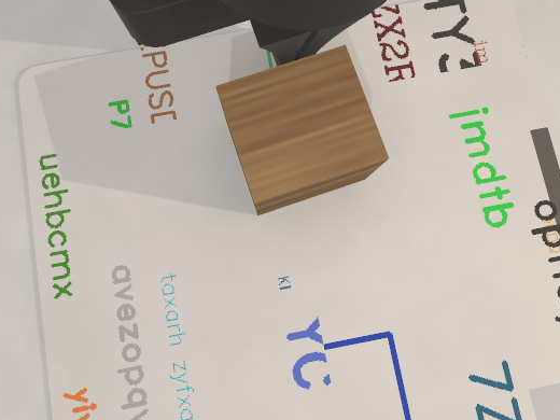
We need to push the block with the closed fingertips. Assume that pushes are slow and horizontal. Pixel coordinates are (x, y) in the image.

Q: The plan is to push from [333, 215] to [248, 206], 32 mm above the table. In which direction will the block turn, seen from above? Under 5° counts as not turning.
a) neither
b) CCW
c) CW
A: c
